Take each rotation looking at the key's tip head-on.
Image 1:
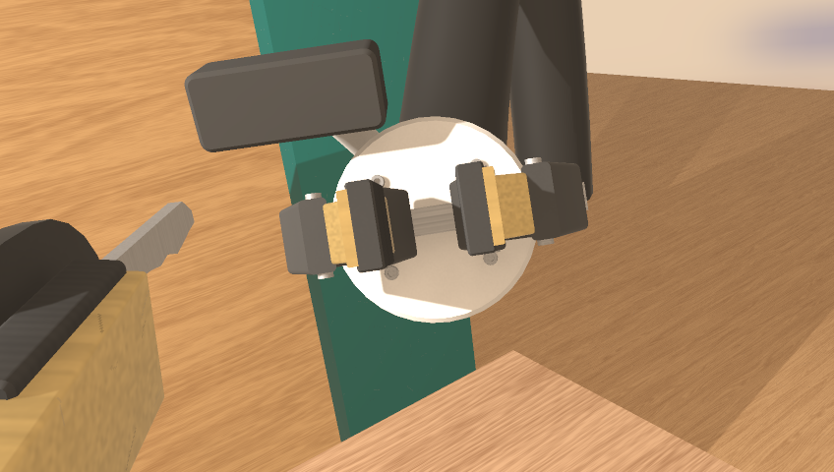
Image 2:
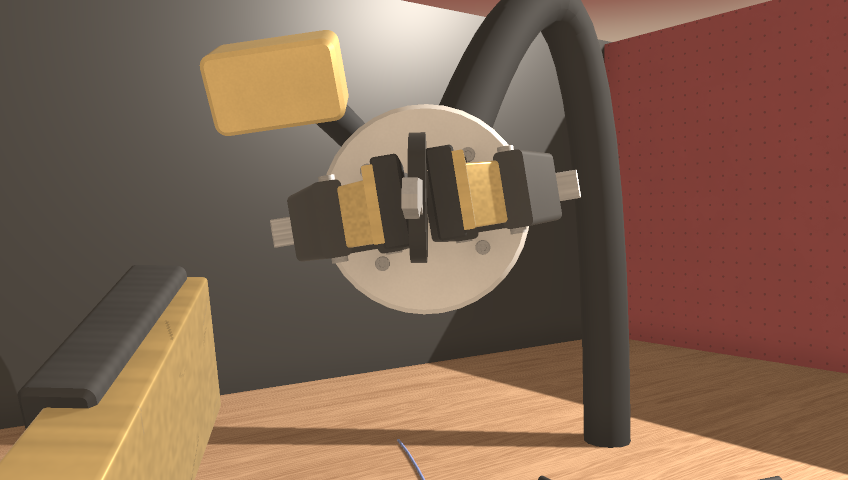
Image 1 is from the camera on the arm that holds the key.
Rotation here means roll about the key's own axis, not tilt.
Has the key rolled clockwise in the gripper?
Yes
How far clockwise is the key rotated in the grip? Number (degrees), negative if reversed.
9
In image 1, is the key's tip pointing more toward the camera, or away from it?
Away
